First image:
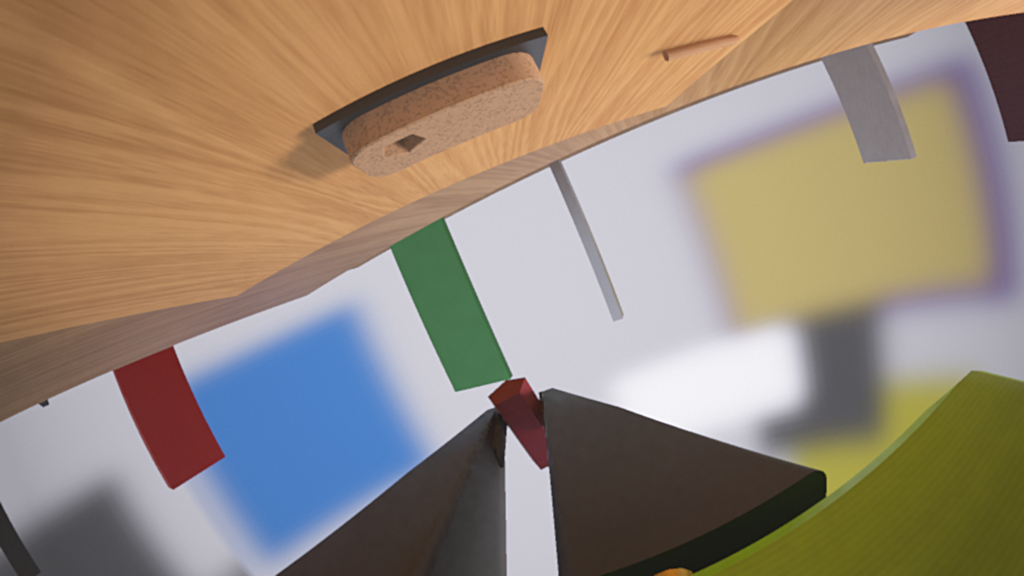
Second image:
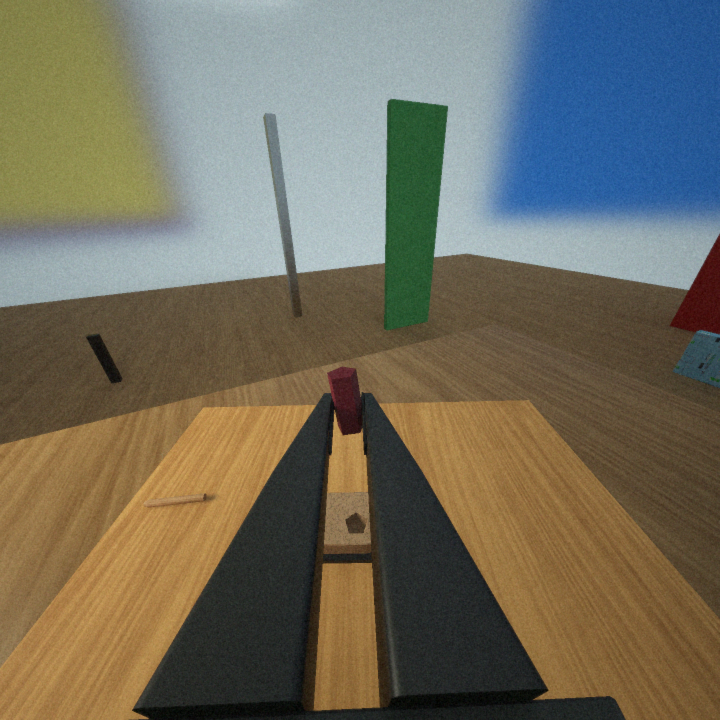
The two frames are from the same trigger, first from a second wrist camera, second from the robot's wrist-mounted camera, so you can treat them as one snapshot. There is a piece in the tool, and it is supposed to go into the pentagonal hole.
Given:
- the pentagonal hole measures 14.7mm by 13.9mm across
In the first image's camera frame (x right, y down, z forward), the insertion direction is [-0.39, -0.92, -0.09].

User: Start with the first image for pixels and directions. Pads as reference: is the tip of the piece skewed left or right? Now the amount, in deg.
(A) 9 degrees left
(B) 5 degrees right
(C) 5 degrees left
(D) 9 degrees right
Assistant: A
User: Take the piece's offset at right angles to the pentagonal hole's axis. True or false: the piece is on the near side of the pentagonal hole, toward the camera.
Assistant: True
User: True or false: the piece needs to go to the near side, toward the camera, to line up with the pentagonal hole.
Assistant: False
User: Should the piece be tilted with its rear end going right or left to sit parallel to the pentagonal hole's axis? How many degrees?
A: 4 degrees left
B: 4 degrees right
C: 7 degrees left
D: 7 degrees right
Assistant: C
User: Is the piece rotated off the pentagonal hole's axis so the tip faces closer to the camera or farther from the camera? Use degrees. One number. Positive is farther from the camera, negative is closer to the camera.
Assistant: -6
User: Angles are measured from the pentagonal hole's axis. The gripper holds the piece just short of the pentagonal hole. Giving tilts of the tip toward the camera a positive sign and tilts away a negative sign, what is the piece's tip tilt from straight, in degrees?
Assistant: +6°
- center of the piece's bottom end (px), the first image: [506, 390]
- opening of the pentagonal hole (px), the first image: [403, 146]
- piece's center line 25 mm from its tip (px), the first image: [542, 444]
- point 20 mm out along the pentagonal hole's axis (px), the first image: [425, 202]
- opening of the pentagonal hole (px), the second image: [356, 523]
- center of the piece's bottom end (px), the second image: [351, 427]
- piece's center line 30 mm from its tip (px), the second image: [341, 373]
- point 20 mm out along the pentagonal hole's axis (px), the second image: [355, 504]
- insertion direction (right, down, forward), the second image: [0.03, 0.88, 0.48]
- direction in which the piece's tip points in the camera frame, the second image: [0.14, 0.92, 0.37]
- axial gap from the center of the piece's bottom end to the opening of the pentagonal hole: 83.4 mm
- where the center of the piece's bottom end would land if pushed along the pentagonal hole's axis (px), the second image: [357, 524]
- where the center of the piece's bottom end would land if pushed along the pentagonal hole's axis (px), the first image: [401, 145]
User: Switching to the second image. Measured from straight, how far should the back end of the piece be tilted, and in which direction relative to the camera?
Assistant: 7°, toward the camera
